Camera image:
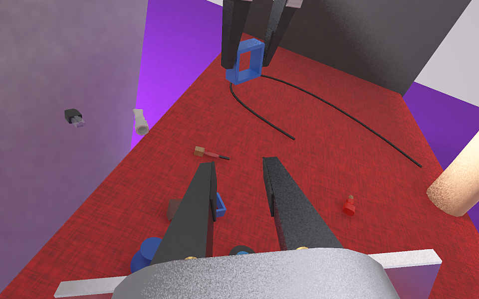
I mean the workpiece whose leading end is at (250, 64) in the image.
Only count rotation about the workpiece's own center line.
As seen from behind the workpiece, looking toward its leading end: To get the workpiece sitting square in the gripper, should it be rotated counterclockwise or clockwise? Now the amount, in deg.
Counterclockwise, 13°

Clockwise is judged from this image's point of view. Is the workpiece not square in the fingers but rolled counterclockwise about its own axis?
Yes
